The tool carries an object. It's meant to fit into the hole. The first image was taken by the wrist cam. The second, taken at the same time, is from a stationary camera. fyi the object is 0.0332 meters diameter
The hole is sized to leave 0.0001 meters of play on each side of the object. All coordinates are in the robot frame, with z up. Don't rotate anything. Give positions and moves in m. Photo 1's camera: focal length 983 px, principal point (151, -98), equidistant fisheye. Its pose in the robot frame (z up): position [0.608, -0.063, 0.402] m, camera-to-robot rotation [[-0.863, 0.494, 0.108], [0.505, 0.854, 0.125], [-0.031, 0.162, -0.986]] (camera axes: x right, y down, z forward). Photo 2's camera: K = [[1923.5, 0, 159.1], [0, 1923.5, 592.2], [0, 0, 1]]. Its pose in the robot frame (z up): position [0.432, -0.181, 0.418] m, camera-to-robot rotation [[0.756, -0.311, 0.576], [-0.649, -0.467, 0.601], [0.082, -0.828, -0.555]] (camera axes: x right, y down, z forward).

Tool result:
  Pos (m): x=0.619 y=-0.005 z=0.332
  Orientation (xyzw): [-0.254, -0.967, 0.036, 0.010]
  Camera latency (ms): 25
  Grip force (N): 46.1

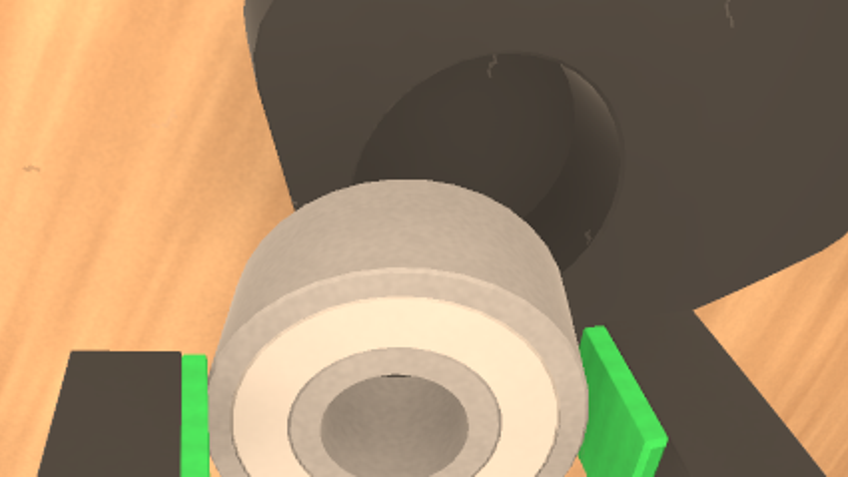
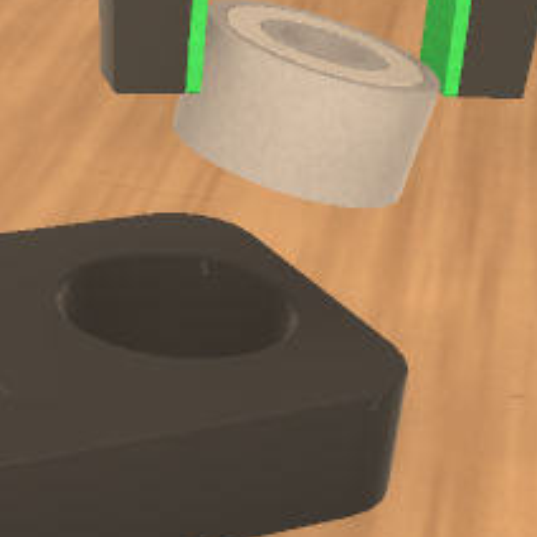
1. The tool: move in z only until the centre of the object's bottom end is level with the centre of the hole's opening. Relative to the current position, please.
x=0.000 y=0.000 z=-0.020
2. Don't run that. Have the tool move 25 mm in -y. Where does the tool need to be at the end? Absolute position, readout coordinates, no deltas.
x=0.619 y=-0.030 z=0.332
